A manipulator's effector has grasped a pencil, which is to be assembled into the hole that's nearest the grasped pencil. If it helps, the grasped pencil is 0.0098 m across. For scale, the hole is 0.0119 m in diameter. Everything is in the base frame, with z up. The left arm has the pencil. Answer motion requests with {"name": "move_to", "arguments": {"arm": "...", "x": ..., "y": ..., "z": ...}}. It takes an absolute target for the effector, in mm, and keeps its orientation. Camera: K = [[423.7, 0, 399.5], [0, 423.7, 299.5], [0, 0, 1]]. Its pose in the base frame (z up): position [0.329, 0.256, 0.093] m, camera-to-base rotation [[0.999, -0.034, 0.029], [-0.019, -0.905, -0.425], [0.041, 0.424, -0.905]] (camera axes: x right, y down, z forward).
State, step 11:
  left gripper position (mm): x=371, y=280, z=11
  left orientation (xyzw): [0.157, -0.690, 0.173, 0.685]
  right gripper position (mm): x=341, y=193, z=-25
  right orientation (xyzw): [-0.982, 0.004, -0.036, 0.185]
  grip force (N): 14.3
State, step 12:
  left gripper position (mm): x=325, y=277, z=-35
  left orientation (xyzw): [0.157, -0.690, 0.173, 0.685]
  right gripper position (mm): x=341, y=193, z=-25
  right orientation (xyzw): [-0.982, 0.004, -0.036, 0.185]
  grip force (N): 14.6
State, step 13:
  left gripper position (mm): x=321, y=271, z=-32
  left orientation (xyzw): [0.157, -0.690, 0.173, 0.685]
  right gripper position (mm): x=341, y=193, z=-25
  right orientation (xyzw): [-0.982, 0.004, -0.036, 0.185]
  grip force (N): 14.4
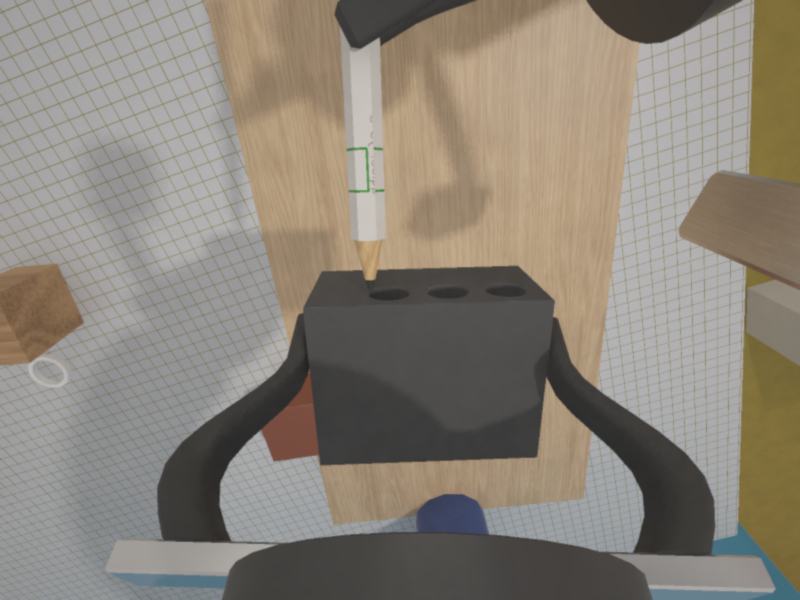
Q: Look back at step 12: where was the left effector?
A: x=325, y=277, z=-35
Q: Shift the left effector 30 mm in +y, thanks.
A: {"name": "move_to", "arguments": {"arm": "left", "x": 321, "y": 301, "z": -32}}
